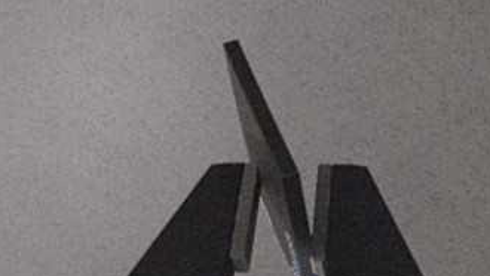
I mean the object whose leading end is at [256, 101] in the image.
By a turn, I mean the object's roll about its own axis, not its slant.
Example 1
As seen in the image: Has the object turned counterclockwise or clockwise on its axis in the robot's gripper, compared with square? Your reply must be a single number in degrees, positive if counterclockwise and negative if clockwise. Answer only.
25
